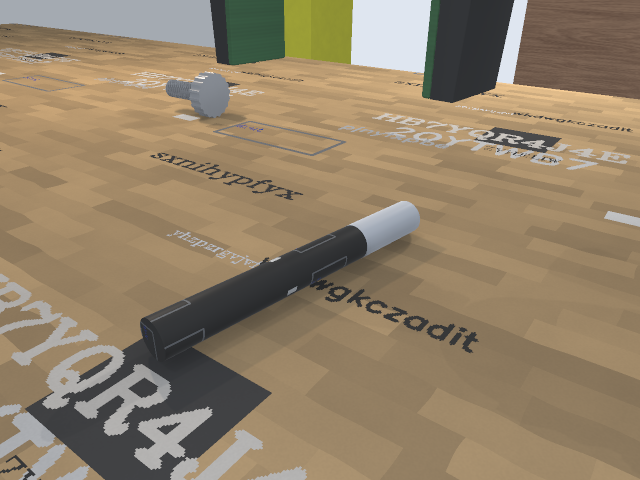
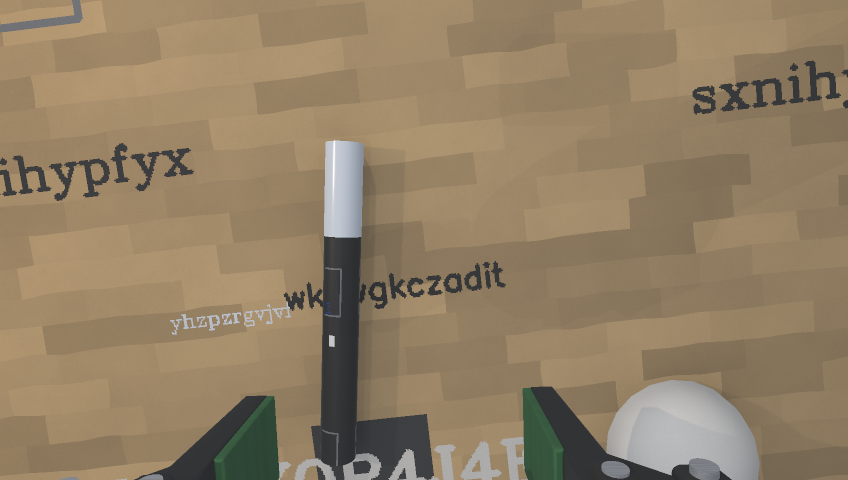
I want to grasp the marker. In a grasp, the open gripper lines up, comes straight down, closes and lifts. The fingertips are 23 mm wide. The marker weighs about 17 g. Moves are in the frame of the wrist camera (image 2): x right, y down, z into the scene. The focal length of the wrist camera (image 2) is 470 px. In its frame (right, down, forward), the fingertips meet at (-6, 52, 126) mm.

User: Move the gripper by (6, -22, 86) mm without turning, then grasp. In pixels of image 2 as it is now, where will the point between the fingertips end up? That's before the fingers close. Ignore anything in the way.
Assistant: (423, 305)

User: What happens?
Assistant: A finger hits the marker on the way in.
